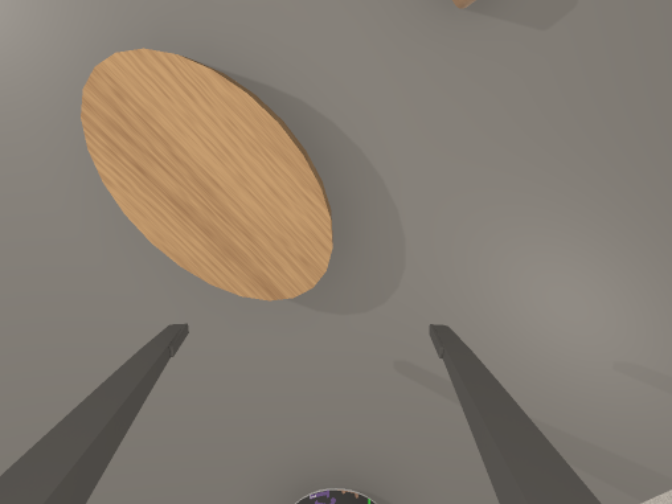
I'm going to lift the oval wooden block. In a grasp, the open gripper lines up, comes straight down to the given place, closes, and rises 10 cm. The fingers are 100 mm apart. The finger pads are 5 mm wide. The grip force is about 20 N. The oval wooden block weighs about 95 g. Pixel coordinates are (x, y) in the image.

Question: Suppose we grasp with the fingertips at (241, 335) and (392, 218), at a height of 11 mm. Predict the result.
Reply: It slips out as the fingers close.
